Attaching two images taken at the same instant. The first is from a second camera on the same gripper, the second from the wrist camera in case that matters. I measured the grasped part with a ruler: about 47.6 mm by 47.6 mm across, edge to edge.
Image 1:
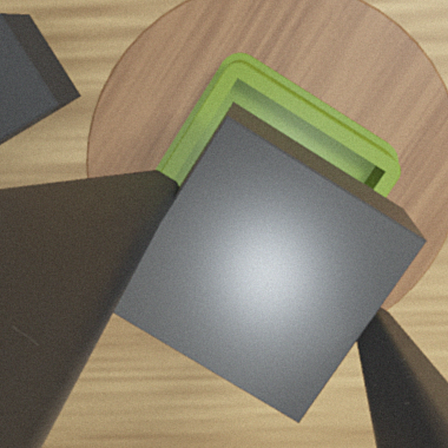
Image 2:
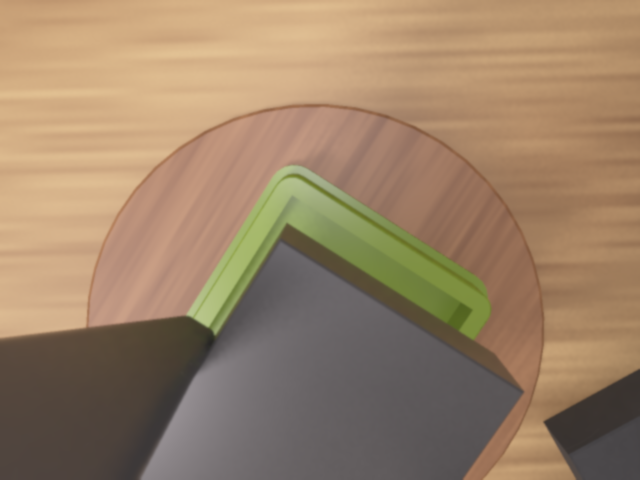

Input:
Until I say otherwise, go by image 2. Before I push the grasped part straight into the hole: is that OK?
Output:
Yes. It's lined up and straight, so slide it straight in.
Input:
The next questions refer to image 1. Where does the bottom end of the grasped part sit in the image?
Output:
(264, 237)
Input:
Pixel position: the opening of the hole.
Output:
(265, 197)
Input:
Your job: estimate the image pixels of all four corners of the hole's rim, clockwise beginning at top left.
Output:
(237, 77), (386, 171), (291, 311), (146, 222)
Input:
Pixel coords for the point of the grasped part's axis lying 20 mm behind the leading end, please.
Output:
(264, 270)
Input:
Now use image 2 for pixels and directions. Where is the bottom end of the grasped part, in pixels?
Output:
(325, 388)
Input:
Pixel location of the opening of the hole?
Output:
(325, 341)
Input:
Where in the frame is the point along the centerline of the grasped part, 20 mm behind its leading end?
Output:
(325, 428)
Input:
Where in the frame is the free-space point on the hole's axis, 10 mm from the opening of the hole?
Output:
(325, 353)
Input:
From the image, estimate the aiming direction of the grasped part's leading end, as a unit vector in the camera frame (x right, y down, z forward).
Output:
[0.01, -0.14, 0.99]
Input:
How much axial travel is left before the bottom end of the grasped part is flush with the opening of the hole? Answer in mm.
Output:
34.1 mm
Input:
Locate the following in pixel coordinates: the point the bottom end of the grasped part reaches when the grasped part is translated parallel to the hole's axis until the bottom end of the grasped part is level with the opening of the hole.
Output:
(324, 341)
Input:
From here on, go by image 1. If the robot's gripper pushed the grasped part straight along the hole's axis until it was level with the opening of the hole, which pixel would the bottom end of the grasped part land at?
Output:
(265, 197)
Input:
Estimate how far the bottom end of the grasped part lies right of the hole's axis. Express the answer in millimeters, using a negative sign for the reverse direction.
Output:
0.1
